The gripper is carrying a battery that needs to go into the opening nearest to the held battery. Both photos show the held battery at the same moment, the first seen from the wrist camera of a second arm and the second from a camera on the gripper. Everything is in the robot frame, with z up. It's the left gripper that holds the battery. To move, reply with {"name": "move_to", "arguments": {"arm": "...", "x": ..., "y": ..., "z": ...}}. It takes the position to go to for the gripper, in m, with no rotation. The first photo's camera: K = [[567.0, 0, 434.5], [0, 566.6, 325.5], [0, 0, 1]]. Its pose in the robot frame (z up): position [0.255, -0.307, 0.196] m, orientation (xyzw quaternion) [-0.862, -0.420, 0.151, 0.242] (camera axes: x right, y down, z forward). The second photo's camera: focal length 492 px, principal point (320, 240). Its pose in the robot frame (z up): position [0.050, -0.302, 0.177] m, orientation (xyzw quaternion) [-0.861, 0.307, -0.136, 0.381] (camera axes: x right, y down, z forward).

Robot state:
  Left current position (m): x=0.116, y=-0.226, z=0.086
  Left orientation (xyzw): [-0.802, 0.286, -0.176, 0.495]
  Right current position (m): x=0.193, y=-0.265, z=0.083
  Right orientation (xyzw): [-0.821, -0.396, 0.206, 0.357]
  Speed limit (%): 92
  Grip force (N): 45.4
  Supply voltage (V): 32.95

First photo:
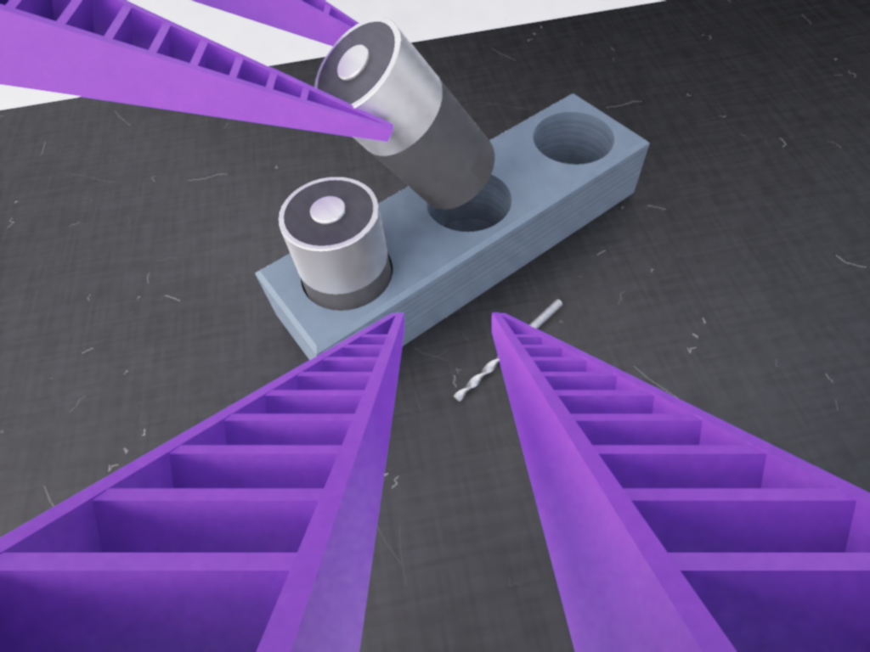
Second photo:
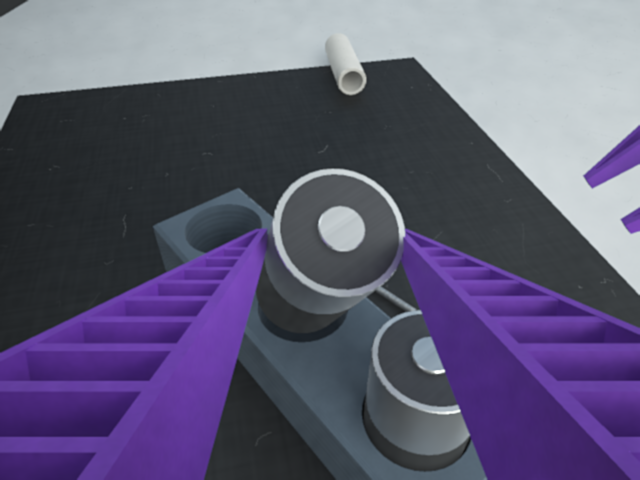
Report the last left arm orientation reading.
[-0.802, 0.286, -0.176, 0.495]
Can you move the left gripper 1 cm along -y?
{"name": "move_to", "arguments": {"arm": "left", "x": 0.116, "y": -0.236, "z": 0.086}}
